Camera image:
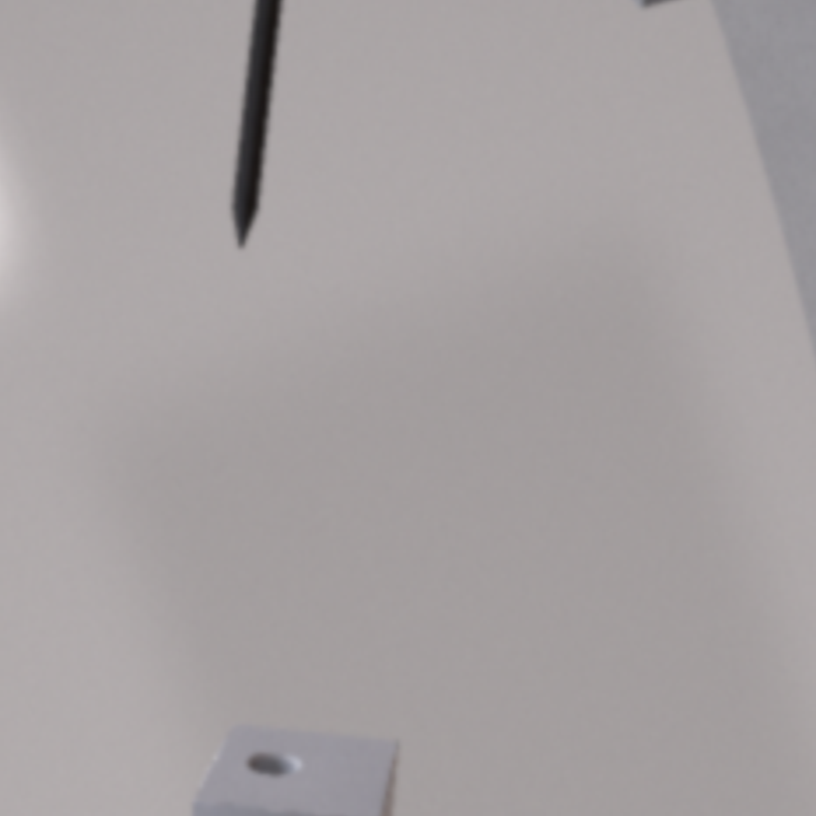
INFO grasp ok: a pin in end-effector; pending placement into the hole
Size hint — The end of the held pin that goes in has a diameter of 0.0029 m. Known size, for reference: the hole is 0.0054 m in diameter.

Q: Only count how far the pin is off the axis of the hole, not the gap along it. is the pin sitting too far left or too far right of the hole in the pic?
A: too far left
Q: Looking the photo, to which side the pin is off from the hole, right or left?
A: Left
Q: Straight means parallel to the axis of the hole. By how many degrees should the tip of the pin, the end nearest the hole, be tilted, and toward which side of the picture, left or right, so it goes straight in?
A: 3.6° to the right
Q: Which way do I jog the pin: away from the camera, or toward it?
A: toward
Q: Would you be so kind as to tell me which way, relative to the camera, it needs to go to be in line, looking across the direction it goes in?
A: Toward the camera
